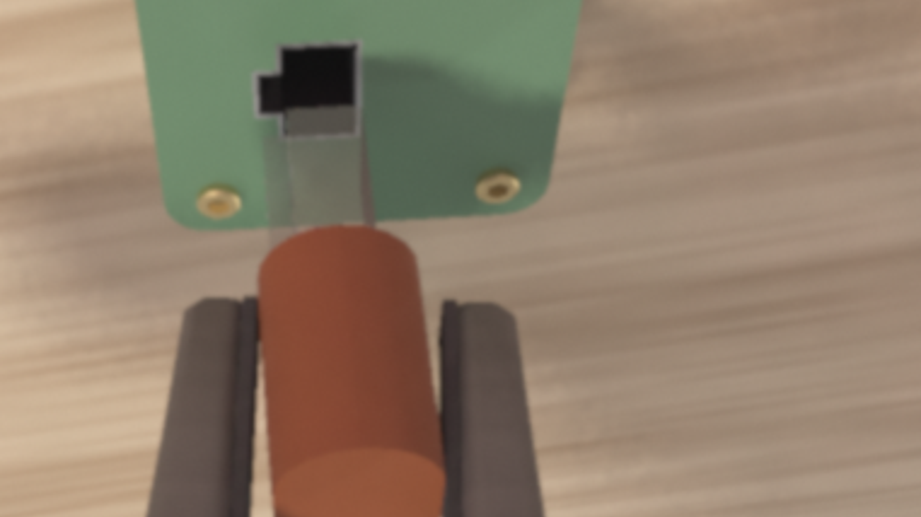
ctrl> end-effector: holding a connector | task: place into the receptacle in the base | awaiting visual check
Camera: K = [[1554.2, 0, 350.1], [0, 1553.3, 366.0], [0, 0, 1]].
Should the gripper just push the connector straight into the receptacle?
Yes. It's lined up and straight, so push it straight in.
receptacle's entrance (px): [319, 91]
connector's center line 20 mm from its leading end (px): [342, 332]
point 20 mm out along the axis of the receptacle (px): [334, 263]
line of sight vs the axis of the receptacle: 47°
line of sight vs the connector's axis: 49°
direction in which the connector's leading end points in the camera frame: [-0.08, -0.83, 0.55]
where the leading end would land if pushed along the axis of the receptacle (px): [319, 90]
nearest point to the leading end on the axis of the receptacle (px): [324, 151]
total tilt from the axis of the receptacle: 0°
